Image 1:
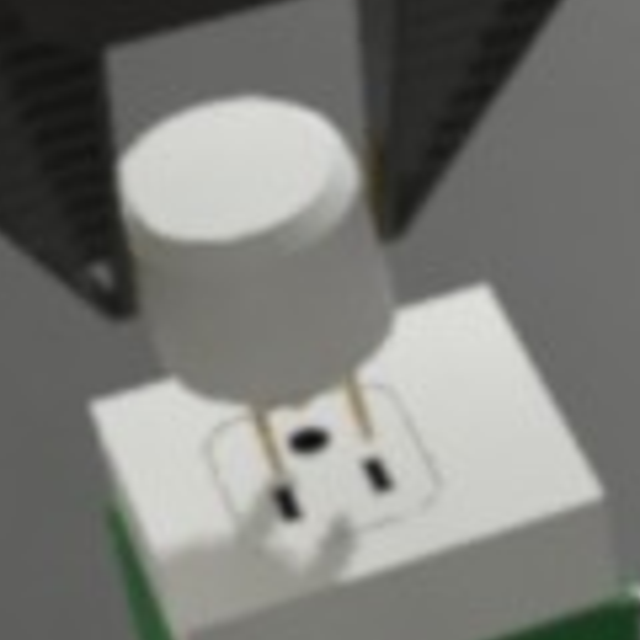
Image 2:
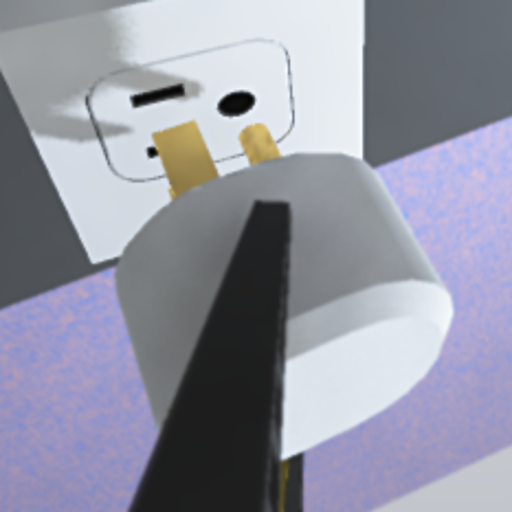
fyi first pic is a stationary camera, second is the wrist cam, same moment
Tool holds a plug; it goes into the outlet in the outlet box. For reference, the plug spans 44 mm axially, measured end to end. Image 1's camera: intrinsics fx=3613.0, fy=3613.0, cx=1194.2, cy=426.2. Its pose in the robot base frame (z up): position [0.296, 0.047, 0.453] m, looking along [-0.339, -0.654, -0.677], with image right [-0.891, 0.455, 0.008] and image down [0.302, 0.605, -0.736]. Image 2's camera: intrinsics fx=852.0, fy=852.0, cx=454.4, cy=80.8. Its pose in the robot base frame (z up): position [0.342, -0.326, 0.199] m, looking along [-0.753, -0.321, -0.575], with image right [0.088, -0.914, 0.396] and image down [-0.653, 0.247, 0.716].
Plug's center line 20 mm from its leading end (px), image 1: (272, 311)
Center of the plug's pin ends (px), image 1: (309, 426)
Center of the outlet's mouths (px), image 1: (321, 466)
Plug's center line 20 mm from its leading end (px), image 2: (259, 246)
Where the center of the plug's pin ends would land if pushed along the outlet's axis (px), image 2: (204, 111)
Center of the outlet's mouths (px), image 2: (198, 113)
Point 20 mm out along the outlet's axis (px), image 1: (298, 357)
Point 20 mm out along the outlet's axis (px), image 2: (230, 217)
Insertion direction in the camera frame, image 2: [-0.40, -0.72, 0.57]
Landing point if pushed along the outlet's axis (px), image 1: (317, 463)
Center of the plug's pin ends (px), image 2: (214, 145)
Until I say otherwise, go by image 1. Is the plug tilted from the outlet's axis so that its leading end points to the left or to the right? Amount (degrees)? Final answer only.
5° right
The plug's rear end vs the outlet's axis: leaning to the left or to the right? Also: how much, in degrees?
5° left
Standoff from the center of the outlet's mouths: 7.0 mm
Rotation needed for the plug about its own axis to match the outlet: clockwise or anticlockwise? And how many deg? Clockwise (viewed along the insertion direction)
0°
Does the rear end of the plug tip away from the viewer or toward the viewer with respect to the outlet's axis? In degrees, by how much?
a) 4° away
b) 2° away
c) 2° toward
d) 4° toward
a
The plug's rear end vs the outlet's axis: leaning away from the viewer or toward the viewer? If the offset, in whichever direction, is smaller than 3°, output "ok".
Away
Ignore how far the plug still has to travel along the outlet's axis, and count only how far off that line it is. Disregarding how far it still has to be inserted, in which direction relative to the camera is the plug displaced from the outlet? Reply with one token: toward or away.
away
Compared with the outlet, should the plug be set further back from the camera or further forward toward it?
Further forward
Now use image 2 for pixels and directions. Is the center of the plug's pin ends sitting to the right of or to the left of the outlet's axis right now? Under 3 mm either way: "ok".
ok
